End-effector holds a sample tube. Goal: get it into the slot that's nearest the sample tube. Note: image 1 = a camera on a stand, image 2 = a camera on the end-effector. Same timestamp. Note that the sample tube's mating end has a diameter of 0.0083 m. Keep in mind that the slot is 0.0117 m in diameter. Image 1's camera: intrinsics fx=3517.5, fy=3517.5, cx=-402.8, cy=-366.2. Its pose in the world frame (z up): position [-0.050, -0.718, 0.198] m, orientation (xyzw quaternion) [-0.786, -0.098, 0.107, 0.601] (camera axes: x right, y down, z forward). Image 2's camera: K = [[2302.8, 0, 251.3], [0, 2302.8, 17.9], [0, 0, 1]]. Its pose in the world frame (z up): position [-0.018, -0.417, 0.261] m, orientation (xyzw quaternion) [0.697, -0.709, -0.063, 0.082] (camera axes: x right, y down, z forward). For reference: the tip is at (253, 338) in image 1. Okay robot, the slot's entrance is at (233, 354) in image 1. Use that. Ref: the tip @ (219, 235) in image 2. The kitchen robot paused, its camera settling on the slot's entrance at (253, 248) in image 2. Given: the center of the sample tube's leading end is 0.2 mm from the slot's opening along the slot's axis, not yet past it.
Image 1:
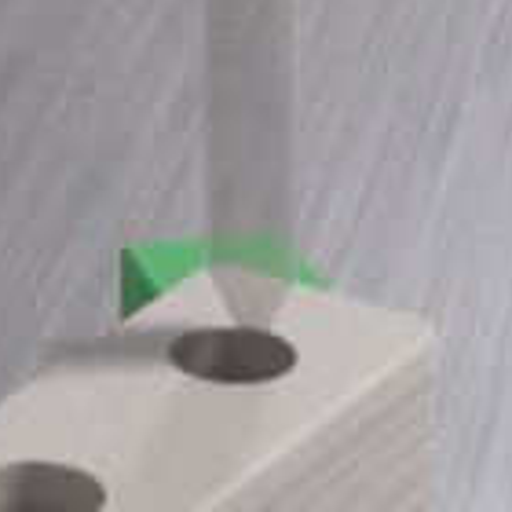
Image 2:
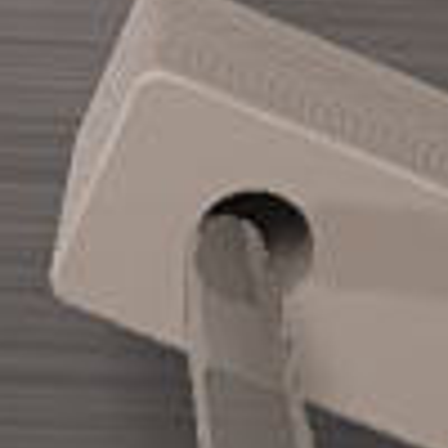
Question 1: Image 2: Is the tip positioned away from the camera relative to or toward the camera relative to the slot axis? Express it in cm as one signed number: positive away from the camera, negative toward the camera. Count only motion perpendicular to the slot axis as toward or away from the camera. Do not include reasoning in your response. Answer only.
-0.16
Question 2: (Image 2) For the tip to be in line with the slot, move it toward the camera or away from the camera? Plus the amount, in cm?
away, 0.16 cm
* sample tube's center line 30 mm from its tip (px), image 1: (250, 38)
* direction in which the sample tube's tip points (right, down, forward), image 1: [0.06, 0.96, 0.29]
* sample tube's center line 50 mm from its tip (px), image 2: (253, 432)
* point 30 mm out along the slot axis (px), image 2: (263, 357)
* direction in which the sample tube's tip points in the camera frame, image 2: [-0.07, -0.20, 0.98]
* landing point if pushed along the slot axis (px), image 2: (219, 234)
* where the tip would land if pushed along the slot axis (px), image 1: (253, 340)
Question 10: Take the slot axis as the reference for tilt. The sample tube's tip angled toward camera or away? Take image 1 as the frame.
away
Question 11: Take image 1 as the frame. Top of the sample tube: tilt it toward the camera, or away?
Away
